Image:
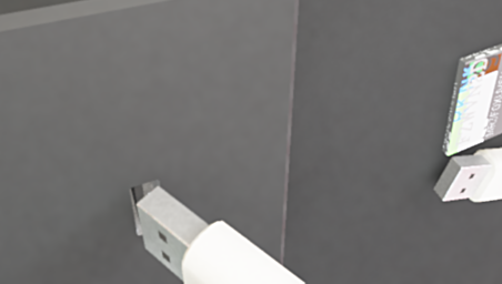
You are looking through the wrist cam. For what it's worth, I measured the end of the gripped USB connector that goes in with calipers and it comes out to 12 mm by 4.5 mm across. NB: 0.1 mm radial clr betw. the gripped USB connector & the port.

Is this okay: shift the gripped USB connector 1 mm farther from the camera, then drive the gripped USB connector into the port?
Not yet. Swing the gripped USB connector's tail end 27.6° left and 3.5° closer to the camera, pivoting on its leading end. Then make that move, and slide it straight in.
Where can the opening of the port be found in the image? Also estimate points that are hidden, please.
(148, 208)
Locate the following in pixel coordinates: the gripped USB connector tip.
(151, 217)
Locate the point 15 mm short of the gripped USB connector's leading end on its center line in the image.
(218, 272)
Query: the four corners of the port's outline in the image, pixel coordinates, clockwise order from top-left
(129, 188), (159, 179), (165, 226), (137, 235)
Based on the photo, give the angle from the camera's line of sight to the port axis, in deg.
51.1°
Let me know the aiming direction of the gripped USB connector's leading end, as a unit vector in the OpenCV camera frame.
[-0.79, -0.37, 0.50]
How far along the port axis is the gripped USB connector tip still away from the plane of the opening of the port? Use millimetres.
3 mm
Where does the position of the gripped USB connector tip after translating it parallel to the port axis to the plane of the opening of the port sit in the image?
(147, 203)
